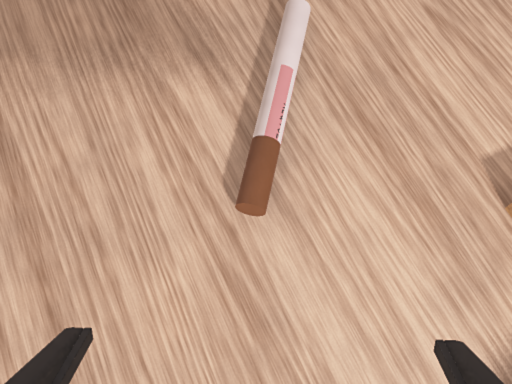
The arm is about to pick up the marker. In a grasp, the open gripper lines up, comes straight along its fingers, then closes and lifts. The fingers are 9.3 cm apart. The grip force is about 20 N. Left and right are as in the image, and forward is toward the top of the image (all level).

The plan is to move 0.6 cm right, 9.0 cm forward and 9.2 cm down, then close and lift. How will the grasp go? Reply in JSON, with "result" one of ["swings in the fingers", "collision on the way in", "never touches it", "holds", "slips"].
{"result": "holds"}

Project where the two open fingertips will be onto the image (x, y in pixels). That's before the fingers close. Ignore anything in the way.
[184, 180] and [358, 184]

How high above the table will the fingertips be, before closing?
0.6 cm
